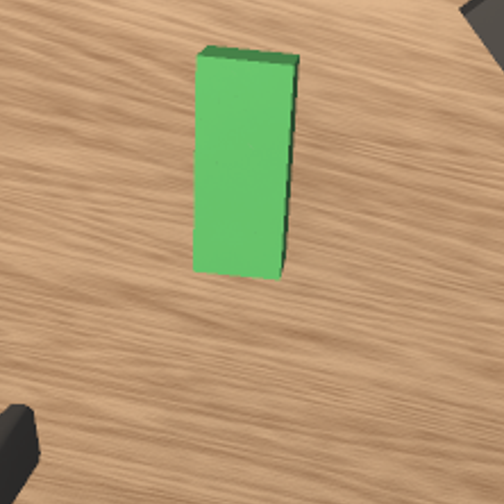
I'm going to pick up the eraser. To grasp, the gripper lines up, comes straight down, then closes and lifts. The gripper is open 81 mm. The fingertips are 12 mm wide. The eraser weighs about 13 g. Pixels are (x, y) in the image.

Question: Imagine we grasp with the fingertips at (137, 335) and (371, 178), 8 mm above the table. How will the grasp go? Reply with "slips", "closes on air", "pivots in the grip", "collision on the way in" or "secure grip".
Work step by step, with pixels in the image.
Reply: Way in: clear.
The fingers overlap it by 4 mm from their tips.
They meet a corner or a slope.
That's too steep for friction to hold.
Answer: slips
